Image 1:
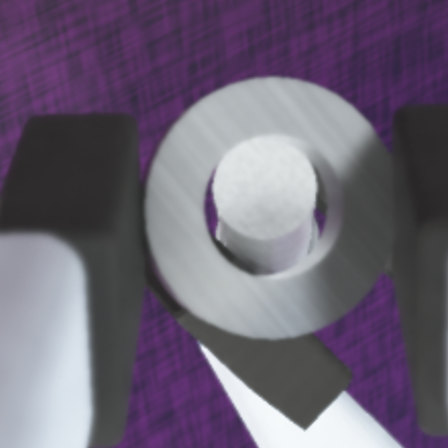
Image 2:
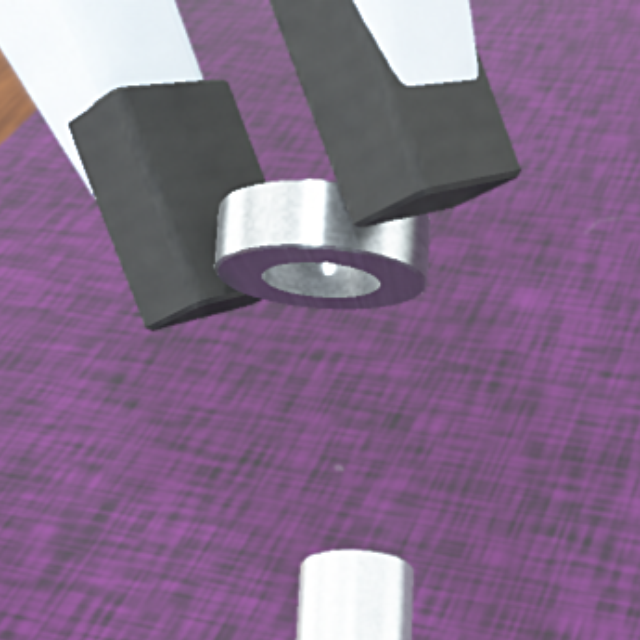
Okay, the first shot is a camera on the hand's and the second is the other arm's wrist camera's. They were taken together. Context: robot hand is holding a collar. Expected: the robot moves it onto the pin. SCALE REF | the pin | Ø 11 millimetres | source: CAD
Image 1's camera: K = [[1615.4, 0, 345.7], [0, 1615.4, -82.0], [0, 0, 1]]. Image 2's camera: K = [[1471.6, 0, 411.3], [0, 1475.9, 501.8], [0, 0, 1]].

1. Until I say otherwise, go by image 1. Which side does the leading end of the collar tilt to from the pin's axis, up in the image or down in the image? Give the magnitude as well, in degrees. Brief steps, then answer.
Leading end at (261, 206)
10 mm back along its center line: (281, 206)
If it were straight, that would be at (259, 187)
The difference has a component of 17.7 px down in the image
At about 12.18 px/mm, that's 17.7 / 12.18 = 1.5 mm
Its tail end leans asin(1.5 / 10) = 9° that way, so its leading end points up in the image
Final answer: 9 deg up
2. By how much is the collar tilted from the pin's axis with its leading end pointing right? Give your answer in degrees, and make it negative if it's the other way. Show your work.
Leading end at (261, 206)
10 mm back along its center line: (281, 206)
If it were straight, that would be at (259, 187)
The difference has a component of 22.4 px right
At about 12.17 px/mm, that's 22.4 / 12.17 = 1.8 mm
Its tail end leans asin(1.8 / 10) = 10° that way, so its leading end points left
Final answer: -10
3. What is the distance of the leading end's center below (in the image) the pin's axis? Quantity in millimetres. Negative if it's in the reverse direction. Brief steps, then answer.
Leading end at (261, 206), pin at (264, 187)
Gap along the axis ≈ 29.3 mm
Pushed straight on, it lands at (263, 250)
Its miss has a component of 63.3 px down in the image
Scale that way ≈ 9.49 px/mm
Offset = 63.3 / 9.49 = 6.7 mm
Final answer: +6.7
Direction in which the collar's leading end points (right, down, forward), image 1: [-0.22, 0.18, 0.96]
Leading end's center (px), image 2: (321, 280)
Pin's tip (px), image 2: (357, 570)
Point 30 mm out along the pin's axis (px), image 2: (368, 299)
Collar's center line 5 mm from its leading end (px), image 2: (324, 233)
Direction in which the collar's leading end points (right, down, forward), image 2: [-0.05, 0.99, -0.14]
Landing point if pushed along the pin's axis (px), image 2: (305, 552)
